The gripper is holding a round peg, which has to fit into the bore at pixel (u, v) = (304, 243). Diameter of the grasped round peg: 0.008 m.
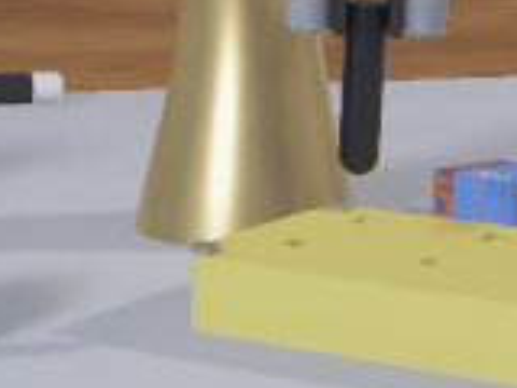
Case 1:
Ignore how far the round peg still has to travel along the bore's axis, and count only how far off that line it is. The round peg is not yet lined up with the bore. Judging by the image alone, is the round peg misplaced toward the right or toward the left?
Toward the right
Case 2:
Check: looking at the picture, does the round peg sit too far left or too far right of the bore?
Too far right
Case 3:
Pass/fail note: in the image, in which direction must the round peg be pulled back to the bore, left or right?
Left
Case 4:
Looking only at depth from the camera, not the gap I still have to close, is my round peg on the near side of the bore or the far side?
It's on the near side.
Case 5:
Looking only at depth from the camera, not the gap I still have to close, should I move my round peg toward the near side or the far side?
Toward the far side.
